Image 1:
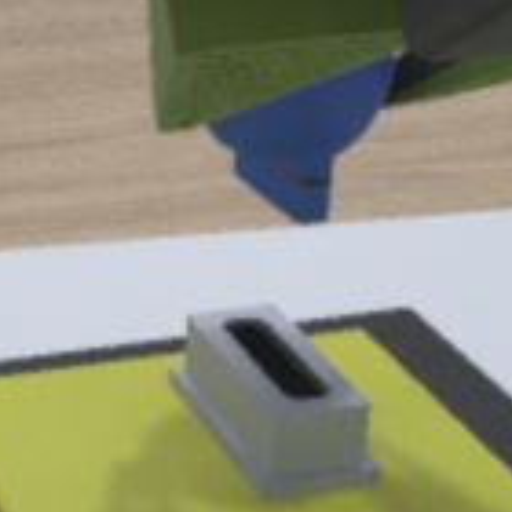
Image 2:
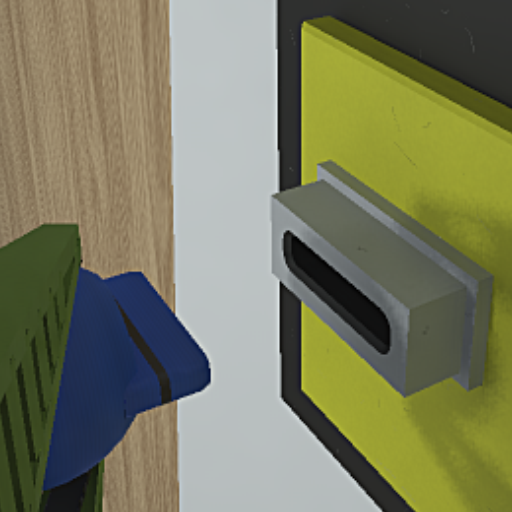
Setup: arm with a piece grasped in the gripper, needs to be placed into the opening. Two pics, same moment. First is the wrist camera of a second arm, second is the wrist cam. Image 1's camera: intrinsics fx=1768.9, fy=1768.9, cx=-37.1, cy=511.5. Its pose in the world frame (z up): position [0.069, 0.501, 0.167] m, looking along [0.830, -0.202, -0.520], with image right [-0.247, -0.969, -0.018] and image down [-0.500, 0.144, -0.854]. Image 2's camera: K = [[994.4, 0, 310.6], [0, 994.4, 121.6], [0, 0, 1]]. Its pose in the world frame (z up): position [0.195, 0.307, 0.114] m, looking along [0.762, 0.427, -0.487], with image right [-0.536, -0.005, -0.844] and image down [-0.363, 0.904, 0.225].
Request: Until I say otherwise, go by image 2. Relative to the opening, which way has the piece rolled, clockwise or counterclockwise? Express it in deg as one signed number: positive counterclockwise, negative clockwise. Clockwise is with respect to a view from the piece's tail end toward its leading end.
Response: +1
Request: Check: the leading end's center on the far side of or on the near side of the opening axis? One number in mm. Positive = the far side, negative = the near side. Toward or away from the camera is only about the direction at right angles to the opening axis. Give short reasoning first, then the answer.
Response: Image 2: leading end at (172, 324), opening at (332, 289)
Image 1: leading end at (278, 197), opening at (274, 356)
Let g be the gap along the axis, d the offset away from image 2's camera, and s the offset downward in image 2
s ≈ -3.1 mm
In image 2 it looks 23.3 mm out along the axis: 0.89 g + 0.46 d + 0.01 s = 23.3
In image 1 it looks -1.3 mm across the axis (right is positive): -0.9 d - 0.43 s = -1.3
Solving: g = 24.7 mm, d = 2.9 mm
So: +2.9
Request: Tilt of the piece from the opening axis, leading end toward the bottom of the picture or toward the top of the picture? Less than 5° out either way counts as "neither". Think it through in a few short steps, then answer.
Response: Leading end at (172, 324)
10 mm back along its center line: (105, 346)
If it were straight, that would be at (106, 347)
The difference has a component of 2.1 px toward the top of the picture
At about 7.31 px/mm, that's 2.1 / 7.31 = 0.3 mm
Its tail end leans asin(0.3 / 10) = 2° that way, so its leading end points toward the bottom of the picture
So: neither
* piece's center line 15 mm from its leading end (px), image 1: (285, 99)
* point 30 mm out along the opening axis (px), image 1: (289, 173)
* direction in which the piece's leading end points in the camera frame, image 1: [0.02, 0.87, 0.49]
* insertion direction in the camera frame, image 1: [0.02, 0.85, 0.52]
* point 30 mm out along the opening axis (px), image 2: (151, 356)
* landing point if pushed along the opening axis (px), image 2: (317, 272)
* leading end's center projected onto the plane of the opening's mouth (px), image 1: (267, 344)
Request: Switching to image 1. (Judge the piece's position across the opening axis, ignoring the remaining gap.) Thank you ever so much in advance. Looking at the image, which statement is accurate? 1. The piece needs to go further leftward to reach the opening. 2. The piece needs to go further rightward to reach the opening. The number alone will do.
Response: 2
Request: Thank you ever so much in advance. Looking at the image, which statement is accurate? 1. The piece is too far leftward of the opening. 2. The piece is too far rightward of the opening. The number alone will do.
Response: 1
